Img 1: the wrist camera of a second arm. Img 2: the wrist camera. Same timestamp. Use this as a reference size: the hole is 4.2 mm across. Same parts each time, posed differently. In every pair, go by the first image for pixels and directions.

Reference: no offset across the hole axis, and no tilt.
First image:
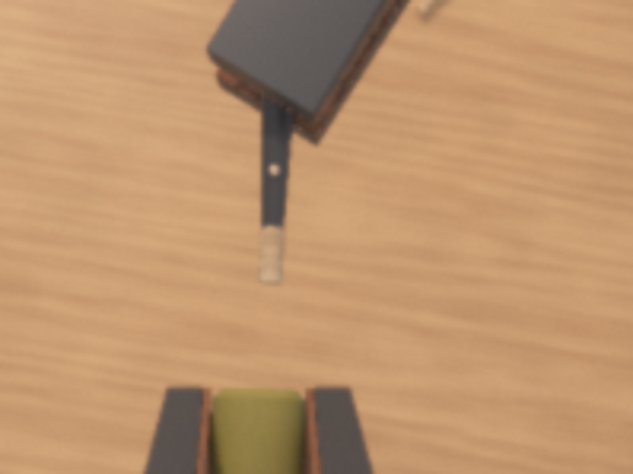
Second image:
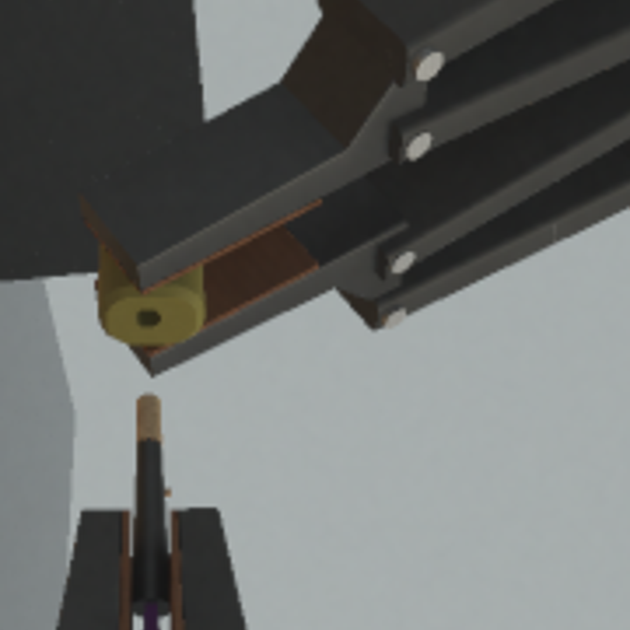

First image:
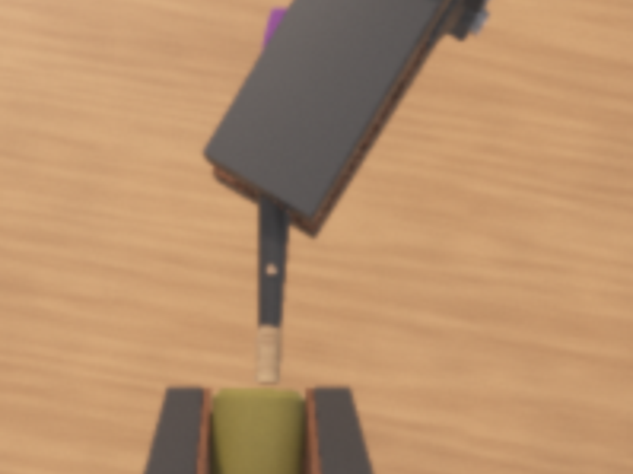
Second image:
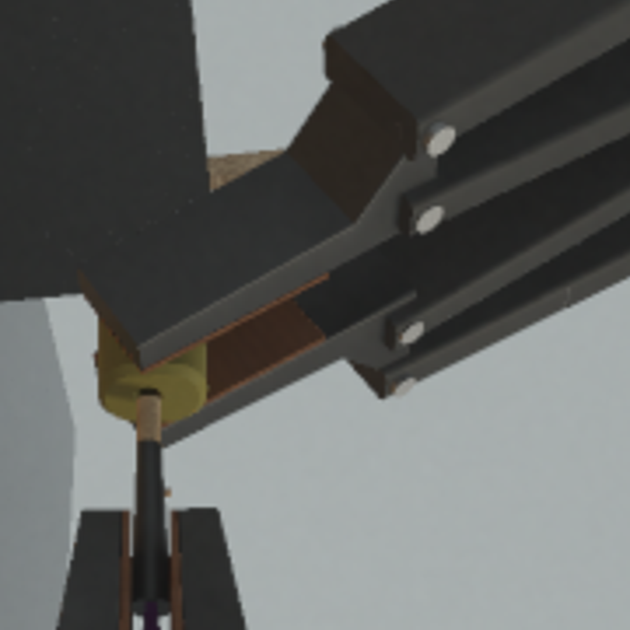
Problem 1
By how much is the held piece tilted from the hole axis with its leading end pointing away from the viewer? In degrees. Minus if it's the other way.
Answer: 0
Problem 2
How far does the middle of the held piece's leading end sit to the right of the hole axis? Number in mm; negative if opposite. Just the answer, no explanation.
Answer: 0.2
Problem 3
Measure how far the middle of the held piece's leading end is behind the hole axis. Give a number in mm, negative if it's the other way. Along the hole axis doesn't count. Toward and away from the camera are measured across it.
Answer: 0.0
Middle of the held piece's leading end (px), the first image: [267, 382]

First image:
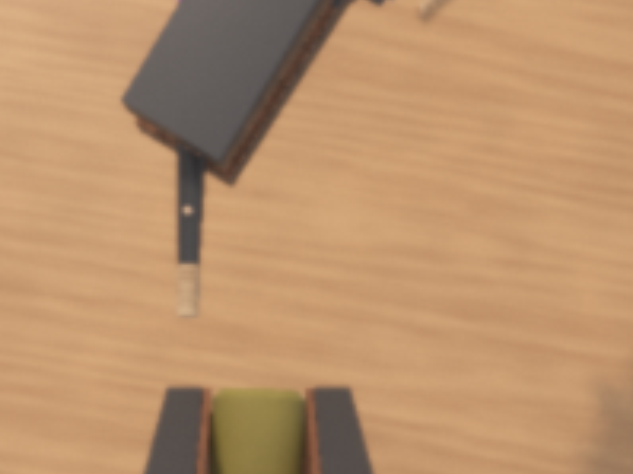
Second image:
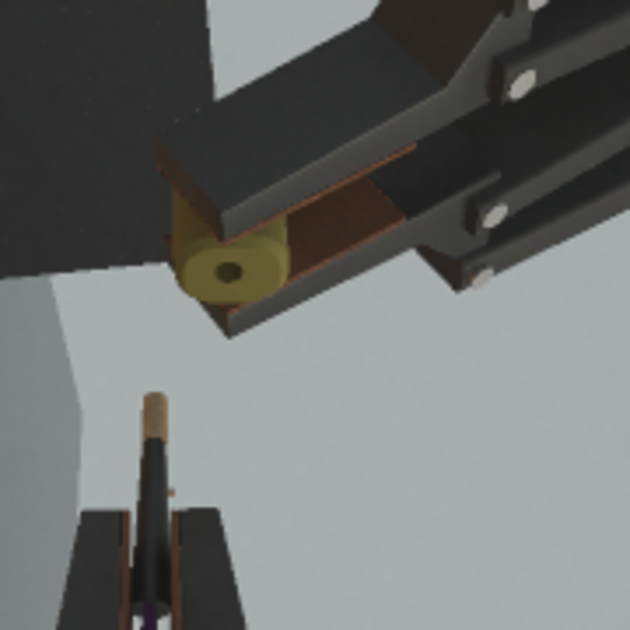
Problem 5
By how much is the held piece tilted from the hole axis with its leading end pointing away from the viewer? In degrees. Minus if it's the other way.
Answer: -2
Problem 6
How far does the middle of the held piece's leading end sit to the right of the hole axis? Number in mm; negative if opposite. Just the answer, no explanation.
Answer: -12.5
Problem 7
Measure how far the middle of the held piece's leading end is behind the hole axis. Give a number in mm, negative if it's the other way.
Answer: 12.1
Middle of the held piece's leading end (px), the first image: [187, 316]
